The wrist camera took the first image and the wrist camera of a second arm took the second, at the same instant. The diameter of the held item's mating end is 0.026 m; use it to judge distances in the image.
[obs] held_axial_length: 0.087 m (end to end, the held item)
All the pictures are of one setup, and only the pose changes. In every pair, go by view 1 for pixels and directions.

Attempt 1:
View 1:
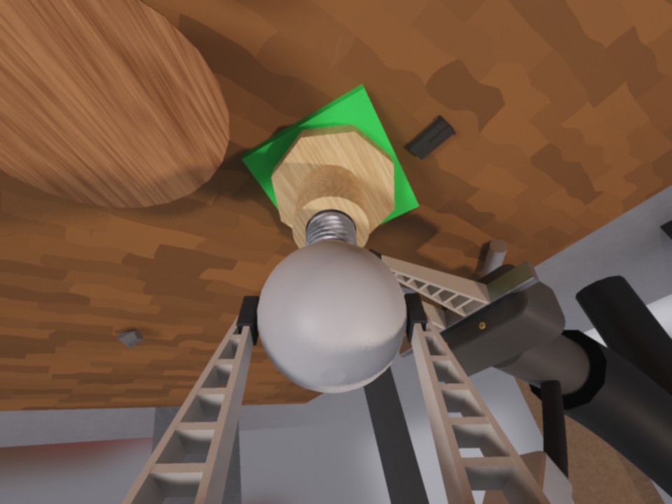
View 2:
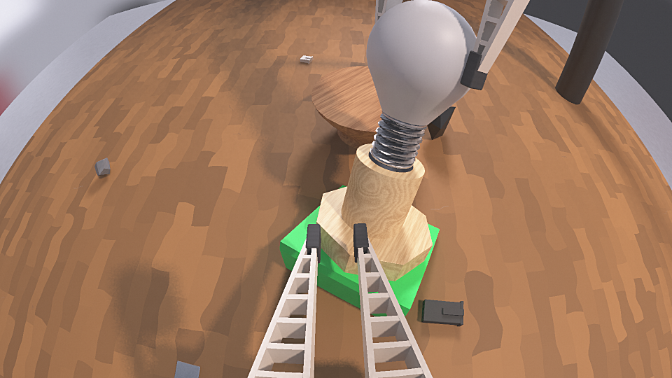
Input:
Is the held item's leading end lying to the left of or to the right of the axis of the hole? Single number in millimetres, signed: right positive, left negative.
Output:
0
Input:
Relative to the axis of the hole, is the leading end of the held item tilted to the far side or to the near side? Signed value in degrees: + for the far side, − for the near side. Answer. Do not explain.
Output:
0
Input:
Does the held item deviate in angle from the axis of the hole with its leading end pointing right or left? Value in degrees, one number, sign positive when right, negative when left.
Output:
0
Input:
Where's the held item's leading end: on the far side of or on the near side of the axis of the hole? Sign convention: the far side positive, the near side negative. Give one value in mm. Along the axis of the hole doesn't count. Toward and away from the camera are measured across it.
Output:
0
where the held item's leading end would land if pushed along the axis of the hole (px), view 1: [331, 231]

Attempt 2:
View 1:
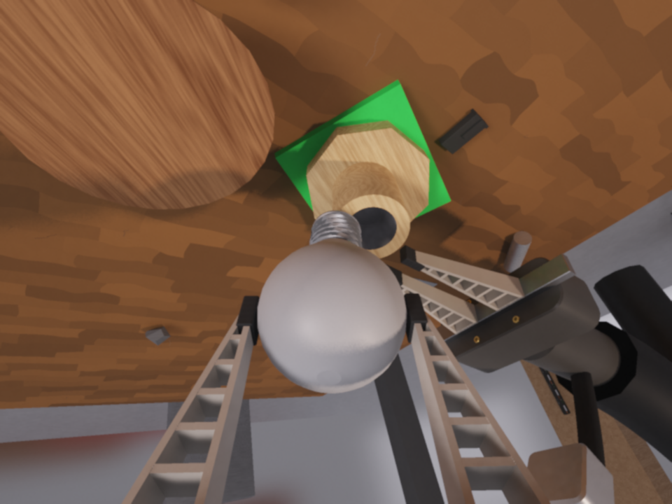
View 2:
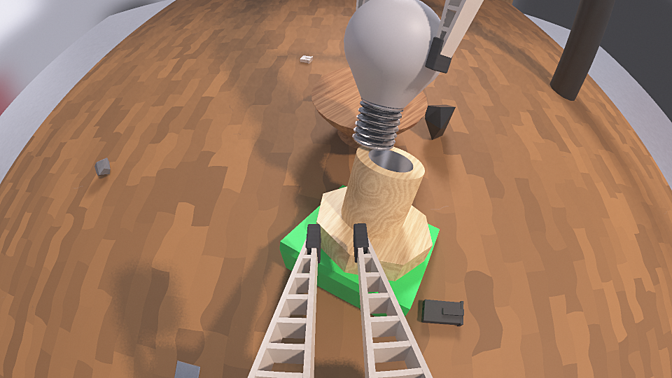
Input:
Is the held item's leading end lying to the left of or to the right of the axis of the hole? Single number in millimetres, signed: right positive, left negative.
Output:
-18
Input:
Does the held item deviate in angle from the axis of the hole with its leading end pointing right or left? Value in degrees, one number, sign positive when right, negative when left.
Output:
3
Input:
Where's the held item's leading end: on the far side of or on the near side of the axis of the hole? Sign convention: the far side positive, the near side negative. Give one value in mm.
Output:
-3
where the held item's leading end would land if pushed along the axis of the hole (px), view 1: [336, 228]
